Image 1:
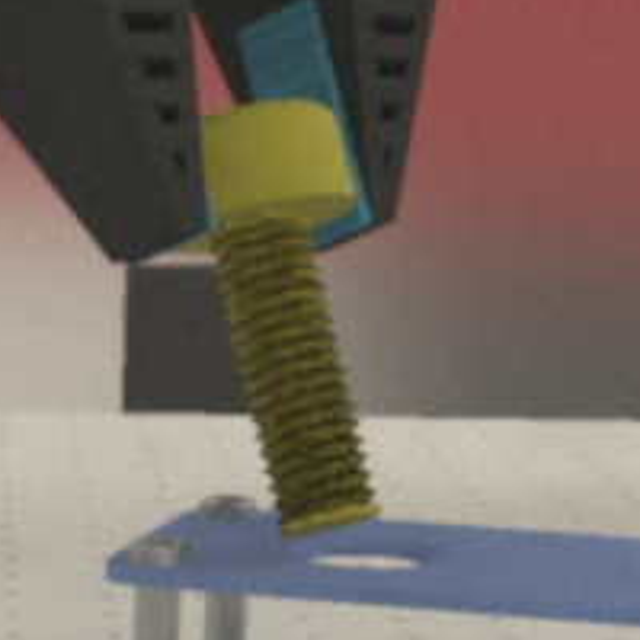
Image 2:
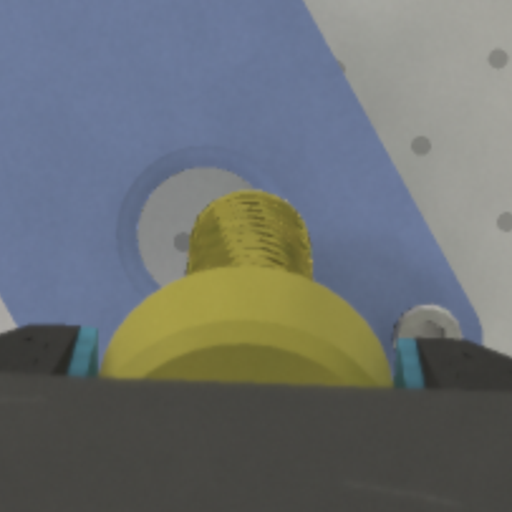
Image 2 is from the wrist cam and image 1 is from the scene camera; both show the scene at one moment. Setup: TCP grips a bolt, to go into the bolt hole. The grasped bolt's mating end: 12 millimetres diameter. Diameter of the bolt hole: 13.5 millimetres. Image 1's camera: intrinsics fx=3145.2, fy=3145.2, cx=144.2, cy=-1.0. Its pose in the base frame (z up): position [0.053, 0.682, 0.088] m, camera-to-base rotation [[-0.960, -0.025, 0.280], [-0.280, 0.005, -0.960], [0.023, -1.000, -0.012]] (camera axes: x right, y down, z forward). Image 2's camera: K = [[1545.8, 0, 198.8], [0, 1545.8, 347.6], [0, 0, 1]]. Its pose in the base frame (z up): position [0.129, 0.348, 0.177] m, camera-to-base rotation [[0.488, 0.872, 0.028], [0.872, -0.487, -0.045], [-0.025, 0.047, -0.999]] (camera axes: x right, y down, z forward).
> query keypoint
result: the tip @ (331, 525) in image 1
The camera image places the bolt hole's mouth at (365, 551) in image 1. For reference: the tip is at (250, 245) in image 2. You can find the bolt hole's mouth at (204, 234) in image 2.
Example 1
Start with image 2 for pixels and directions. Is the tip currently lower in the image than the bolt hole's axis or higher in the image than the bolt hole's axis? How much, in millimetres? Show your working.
Tip at (250, 245), bolt hole at (204, 234)
Gap along the axis ≈ 3.2 mm
Pushed straight in, it lands at (250, 246)
Its miss has a component of 11.7 px toward the bottom of the picture
Scale that way ≈ 10.18 px/mm
Offset = 11.7 / 10.18 = 1.1 mm
Answer: 1.1 mm lower

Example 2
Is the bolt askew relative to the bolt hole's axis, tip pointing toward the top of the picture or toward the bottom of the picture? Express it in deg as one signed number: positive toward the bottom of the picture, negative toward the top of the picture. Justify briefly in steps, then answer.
Tip at (250, 245)
30 mm back along its center line: (245, 381)
If it were straight, that would be at (253, 238)
The difference has a component of 143.7 px toward the bottom of the picture
At about 12.84 px/mm, that's 143.7 / 12.84 = 11.2 mm
Its back end leans asin(11.2 / 30) = 22° that way, so its tip points toward the top of the picture
Answer: -22

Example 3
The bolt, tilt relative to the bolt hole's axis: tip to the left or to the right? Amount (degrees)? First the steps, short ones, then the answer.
Tip at (250, 245)
30 mm back along its center line: (245, 381)
If it were straight, that would be at (253, 238)
The difference has a component of 7.4 px to the left
At about 12.84 px/mm, that's 7.4 / 12.84 = 0.6 mm
Its back end leans asin(0.6 / 30) = 1° that way, so its tip points to the right
Answer: 1° right
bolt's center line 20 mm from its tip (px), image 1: (286, 347)
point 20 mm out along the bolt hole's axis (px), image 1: (370, 368)
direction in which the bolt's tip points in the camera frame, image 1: [0.23, 0.94, -0.27]
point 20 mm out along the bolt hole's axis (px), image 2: (199, 228)
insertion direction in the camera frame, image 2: [0.03, -0.05, 1.00]
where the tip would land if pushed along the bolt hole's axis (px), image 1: (330, 554)

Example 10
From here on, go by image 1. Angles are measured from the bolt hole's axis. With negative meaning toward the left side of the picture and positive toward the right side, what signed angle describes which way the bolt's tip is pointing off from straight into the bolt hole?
+15°
